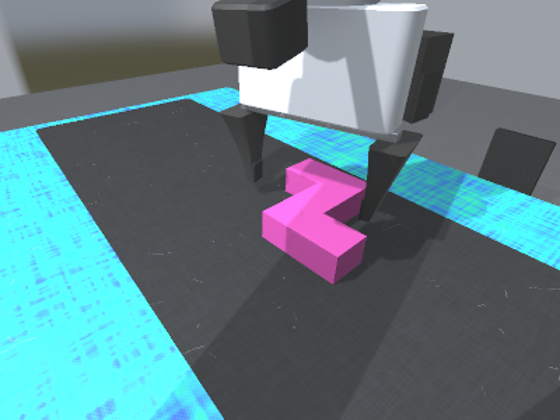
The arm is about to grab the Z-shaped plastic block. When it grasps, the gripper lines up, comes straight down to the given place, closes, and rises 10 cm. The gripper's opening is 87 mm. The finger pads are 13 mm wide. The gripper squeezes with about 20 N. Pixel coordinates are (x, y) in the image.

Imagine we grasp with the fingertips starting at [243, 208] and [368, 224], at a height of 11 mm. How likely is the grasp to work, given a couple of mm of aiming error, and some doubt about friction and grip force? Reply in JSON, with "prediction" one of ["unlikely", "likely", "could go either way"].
{"prediction": "likely"}
